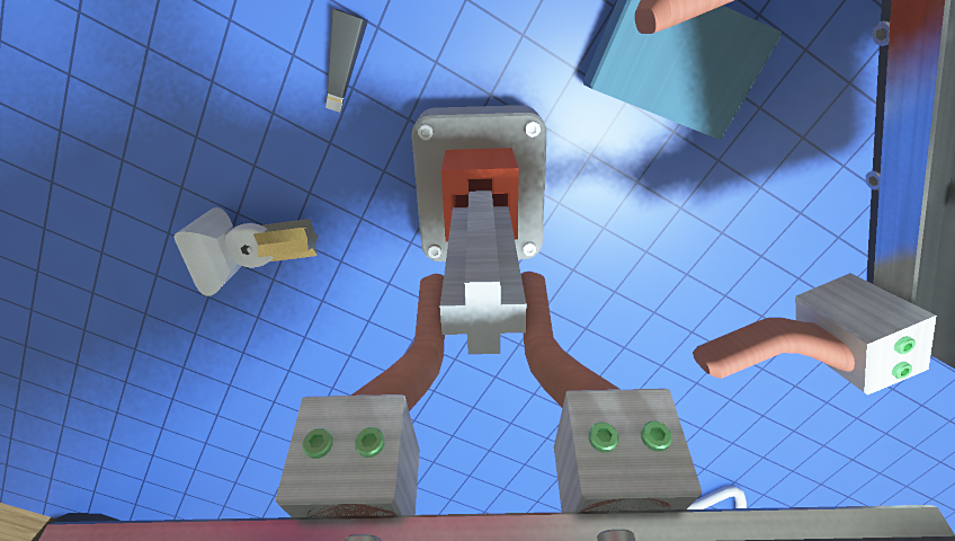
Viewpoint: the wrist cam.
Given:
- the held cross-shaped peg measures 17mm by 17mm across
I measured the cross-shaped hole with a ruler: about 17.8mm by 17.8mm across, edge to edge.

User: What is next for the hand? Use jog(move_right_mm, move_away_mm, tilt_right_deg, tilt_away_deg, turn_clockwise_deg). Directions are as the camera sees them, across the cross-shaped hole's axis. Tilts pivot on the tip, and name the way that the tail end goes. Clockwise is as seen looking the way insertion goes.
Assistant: jog(0.1, -0.1, 0, 0, 0)
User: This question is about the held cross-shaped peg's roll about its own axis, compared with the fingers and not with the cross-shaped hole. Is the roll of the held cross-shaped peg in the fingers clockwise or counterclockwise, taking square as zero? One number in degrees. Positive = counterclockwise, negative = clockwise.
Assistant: 0.0
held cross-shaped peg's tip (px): [480, 217]
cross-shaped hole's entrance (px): [480, 206]
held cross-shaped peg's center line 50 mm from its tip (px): [482, 301]
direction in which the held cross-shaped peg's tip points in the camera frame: [0.00, -0.45, 0.89]
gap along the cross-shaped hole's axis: 10 mm
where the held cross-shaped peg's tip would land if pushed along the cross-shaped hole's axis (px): [480, 206]
